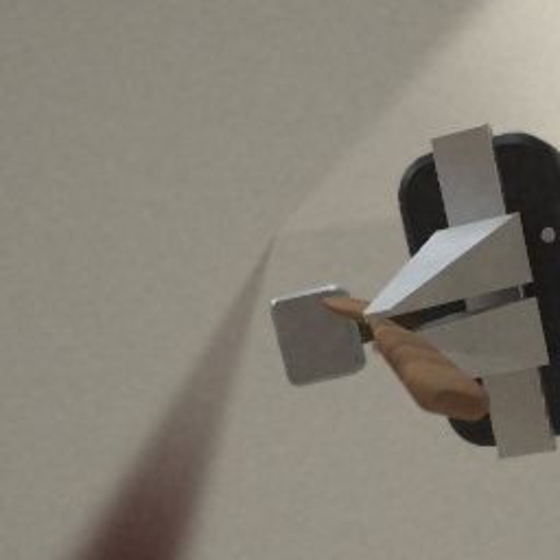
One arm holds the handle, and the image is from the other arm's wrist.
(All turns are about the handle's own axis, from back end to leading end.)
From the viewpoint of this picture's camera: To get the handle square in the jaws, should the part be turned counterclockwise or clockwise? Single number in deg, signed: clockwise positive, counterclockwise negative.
-26
